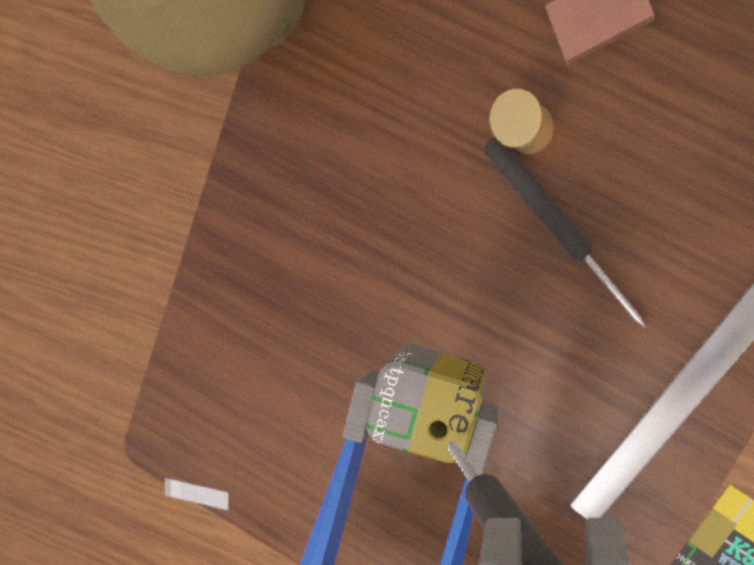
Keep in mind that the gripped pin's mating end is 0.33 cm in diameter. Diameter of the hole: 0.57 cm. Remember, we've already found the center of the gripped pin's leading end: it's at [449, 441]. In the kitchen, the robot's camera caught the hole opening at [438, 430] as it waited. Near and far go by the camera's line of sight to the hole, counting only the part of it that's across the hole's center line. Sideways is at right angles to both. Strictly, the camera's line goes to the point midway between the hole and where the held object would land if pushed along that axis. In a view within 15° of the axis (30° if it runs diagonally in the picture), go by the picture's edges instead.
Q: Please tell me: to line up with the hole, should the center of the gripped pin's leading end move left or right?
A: left
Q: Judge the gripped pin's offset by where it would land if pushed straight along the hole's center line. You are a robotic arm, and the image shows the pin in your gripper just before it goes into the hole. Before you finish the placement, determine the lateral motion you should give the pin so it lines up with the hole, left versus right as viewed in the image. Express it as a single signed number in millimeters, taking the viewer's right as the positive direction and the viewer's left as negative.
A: -4.5 mm
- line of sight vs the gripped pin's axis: 22°
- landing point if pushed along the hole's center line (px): [450, 439]
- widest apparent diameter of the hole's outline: 19 px
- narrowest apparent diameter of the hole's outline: 17 px
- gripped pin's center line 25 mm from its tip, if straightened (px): [438, 471]
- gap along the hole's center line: 0.0026 m
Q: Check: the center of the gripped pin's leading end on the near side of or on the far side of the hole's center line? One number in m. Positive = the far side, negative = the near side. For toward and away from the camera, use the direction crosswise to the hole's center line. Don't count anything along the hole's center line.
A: 0.0013
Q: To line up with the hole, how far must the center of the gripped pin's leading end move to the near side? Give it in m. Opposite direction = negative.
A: 0.0013
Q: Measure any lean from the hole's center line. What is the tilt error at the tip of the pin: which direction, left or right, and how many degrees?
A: Left, 17°
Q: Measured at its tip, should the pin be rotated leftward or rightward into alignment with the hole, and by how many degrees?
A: Rightward, 17°
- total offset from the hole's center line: 0.0047 m
